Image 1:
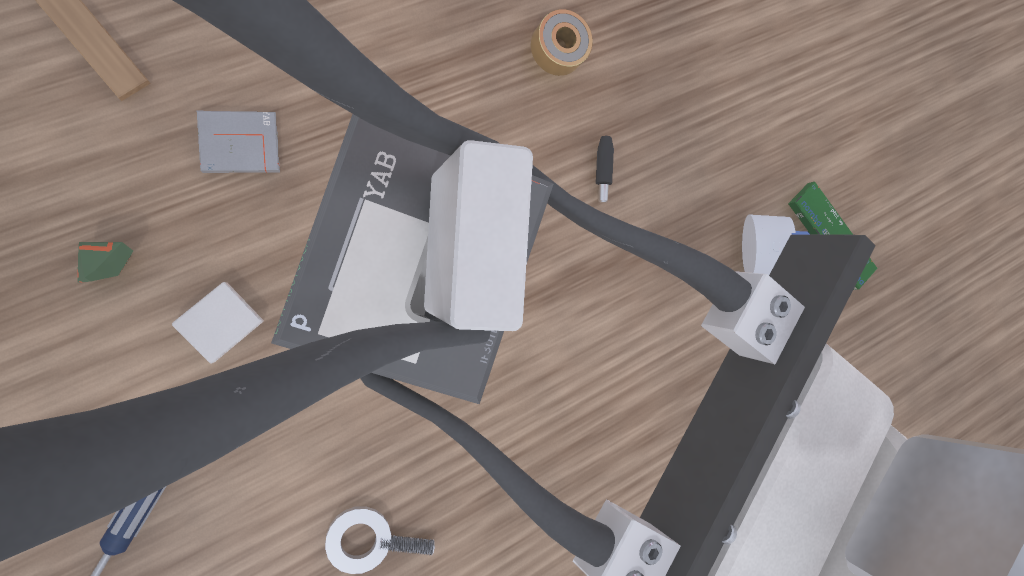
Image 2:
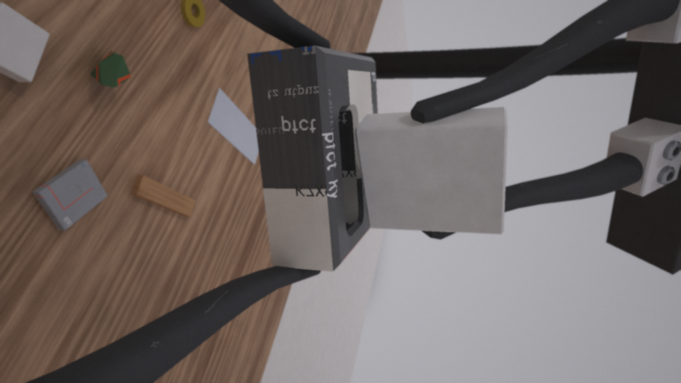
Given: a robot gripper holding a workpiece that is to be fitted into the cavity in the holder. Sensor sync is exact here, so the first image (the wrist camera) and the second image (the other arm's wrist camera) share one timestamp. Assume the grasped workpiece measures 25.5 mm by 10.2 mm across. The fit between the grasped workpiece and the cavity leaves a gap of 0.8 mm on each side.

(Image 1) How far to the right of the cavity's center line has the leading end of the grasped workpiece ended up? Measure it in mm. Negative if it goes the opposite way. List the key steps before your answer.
Leading end at (455,244), cavity at (461,253)
Gap along the axis ≈ 3.0 mm
Pushed straight in, it lands at (452,244)
Its miss has a component of 8.5 px to the left
Scale that way ≈ 5.27 px/mm
Offset = 8.5 / 5.27 = 1.6 mm
=> -1.6
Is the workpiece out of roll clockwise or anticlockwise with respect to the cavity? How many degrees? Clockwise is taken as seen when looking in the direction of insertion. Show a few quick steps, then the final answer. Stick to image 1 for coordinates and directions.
Across its leading end, its midline runs from (451,311) to (459,176)
Matched to the cavity, that would run from (433,308) to (477,181)
So it's rolled about 16° anticlockwise
=> anticlockwise, 16 degrees
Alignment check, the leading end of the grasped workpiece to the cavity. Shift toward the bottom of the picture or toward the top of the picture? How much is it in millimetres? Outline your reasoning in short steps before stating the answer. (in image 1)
Leading end at (455,244), cavity at (461,253)
Gap along the axis ≈ 3.0 mm
Pushed straight in, it lands at (452,244)
Its miss has a component of 9.0 px toward the top of the picture
Scale that way ≈ 5.34 px/mm
Offset = 9.0 / 5.34 = 1.7 mm
=> down, 1.7 mm
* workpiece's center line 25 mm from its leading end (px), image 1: (485,238)
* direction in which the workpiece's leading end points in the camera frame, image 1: [-0.26, -0.04, 0.96]
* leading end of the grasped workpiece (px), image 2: (367,172)
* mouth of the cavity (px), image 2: (352,170)
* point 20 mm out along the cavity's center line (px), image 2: (441,169)
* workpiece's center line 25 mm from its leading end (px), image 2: (481,172)
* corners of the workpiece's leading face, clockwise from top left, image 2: (365,115), (378,207), (369,227), (354,130)
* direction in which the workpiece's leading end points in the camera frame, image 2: [-0.94, -0.01, 0.34]
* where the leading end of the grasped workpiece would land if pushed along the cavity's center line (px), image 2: (355,172)
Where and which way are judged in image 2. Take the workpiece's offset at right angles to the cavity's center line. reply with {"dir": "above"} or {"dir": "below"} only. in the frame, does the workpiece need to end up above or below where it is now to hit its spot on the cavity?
{"dir": "above"}
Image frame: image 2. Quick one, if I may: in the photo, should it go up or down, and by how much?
Up, 0.6 mm
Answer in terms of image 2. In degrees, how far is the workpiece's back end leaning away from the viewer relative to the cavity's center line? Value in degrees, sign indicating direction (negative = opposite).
0
